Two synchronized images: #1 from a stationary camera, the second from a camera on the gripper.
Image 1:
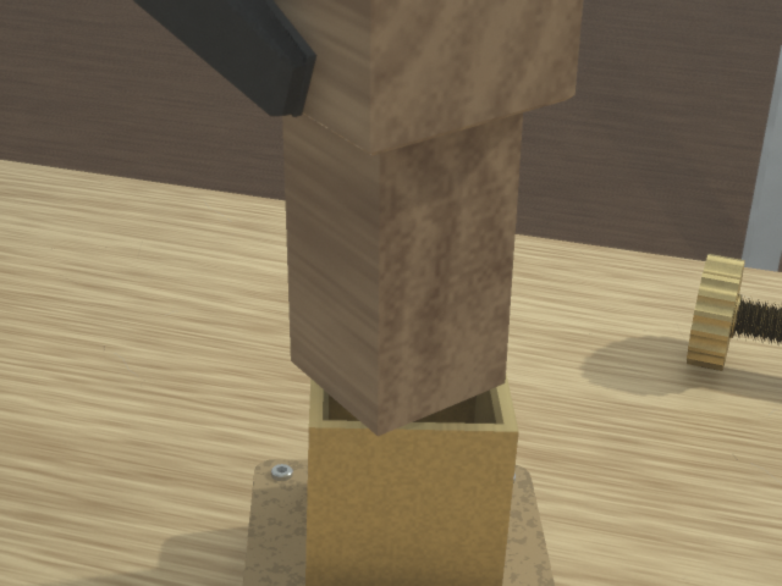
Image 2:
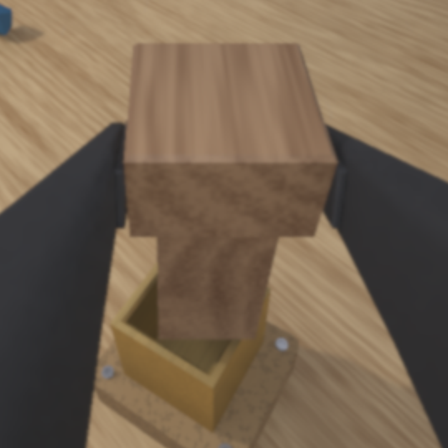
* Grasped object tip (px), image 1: [396, 372]
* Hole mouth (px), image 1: [409, 375]
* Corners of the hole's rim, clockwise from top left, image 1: [330, 334], [481, 338], [497, 420], [328, 417]
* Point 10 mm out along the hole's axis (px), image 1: [412, 324]
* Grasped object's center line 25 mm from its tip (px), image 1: [398, 242]
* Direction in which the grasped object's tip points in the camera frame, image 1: [-0.01, 0.86, 0.51]
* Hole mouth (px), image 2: [191, 305]
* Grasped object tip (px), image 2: [204, 296]
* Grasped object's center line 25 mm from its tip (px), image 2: [209, 244]
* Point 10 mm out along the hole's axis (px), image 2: [190, 287]
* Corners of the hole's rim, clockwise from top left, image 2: [177, 250], [256, 291], [208, 371], [125, 320]
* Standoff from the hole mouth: 3 mm
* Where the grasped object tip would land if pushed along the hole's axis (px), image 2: [204, 301]
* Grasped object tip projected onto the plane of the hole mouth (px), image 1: [396, 384]

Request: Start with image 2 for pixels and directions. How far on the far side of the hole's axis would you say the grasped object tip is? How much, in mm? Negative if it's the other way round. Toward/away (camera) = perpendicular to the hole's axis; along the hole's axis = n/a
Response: 1

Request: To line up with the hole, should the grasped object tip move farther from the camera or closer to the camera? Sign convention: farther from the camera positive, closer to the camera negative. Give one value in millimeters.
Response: -1

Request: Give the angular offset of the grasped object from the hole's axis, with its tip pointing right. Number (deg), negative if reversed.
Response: -4

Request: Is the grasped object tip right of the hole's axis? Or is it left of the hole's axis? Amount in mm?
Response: 4 mm right

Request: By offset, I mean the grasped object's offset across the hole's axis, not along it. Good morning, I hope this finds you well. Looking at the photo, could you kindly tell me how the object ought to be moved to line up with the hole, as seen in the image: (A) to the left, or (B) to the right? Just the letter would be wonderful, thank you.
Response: A

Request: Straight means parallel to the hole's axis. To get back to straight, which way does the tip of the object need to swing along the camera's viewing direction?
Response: Away from the camera

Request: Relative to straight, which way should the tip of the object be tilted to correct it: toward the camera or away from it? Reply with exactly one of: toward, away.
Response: away

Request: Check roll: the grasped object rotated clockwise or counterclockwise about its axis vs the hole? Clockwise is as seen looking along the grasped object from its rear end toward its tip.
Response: Counterclockwise
